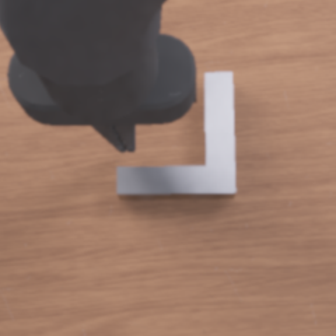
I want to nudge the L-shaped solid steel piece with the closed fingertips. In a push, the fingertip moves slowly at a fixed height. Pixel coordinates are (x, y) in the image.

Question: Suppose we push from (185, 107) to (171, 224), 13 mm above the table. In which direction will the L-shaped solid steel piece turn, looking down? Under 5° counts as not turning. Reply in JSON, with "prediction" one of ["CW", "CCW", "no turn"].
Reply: {"prediction": "CCW"}
